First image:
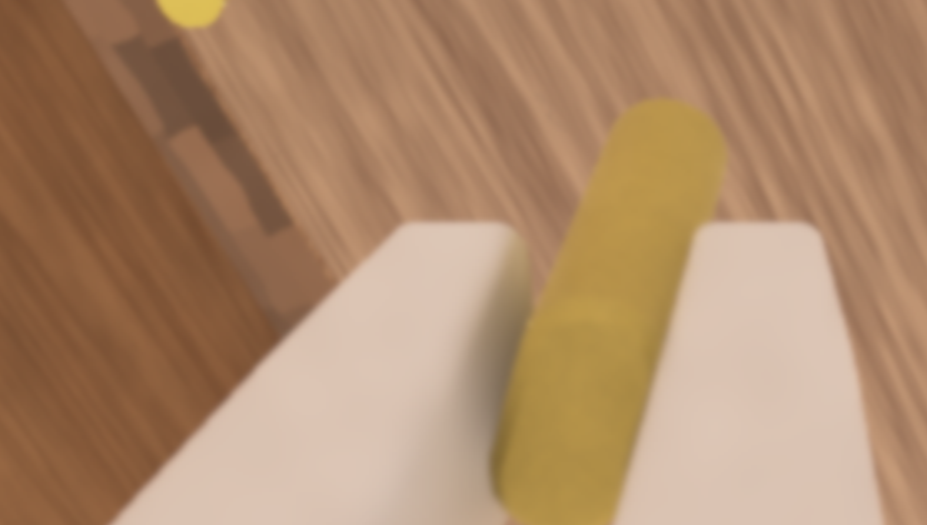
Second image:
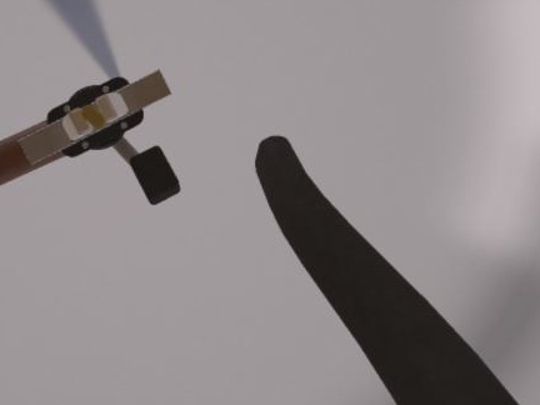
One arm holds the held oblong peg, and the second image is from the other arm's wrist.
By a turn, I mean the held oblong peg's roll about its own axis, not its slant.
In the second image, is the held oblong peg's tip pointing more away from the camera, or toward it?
Toward
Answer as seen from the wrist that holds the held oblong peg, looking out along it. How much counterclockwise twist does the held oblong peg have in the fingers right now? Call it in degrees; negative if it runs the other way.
-19.4
